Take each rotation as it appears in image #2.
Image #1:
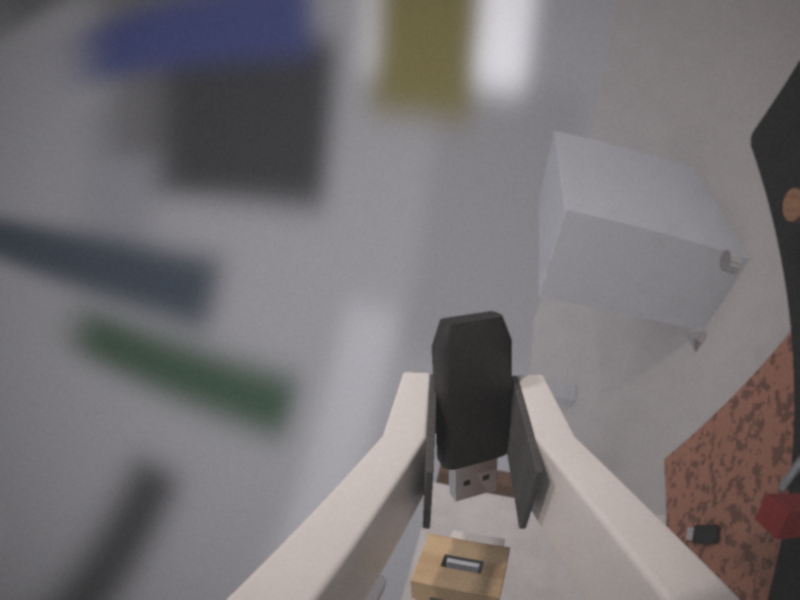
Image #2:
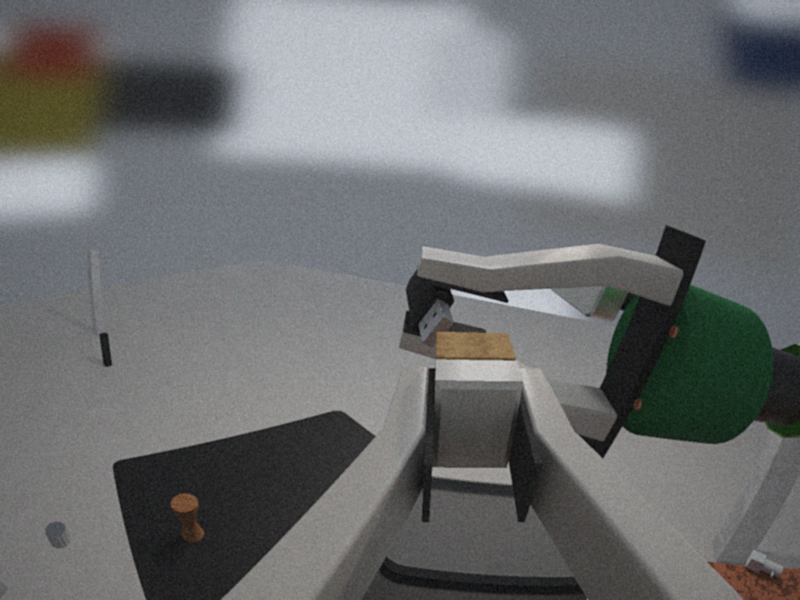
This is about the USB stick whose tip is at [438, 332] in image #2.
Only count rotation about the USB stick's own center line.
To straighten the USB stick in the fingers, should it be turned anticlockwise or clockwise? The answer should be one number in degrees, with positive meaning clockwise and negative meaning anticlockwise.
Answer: -20

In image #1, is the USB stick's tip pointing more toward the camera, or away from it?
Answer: away

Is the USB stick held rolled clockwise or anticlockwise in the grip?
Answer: clockwise
